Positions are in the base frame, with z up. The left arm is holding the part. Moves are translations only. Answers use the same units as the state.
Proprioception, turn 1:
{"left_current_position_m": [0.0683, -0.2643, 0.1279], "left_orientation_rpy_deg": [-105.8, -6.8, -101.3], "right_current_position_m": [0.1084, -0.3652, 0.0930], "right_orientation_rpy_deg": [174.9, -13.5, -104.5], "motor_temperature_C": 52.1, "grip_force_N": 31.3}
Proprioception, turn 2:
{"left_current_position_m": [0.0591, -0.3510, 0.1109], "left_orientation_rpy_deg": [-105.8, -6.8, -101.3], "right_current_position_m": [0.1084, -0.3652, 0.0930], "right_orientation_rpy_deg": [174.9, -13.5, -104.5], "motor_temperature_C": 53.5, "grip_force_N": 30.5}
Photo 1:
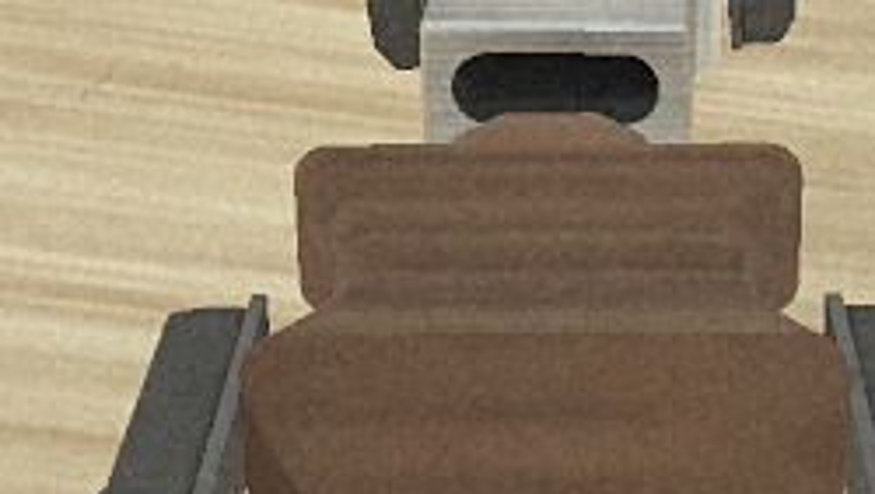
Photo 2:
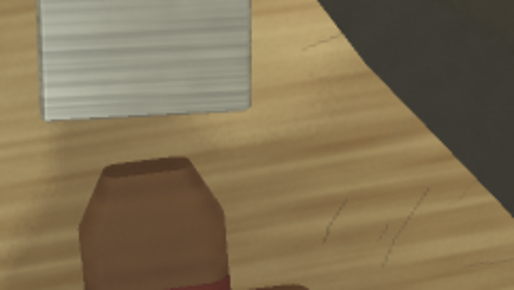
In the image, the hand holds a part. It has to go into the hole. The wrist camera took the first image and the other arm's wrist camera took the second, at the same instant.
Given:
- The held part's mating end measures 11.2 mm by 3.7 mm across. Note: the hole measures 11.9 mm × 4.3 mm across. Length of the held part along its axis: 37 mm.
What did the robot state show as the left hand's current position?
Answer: [0.0591, -0.3510, 0.1109]

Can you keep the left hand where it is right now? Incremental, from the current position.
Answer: [0.0000, 0.0000, 0.0000]

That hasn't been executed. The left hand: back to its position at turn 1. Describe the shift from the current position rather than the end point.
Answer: [0.0092, 0.0867, 0.0170]
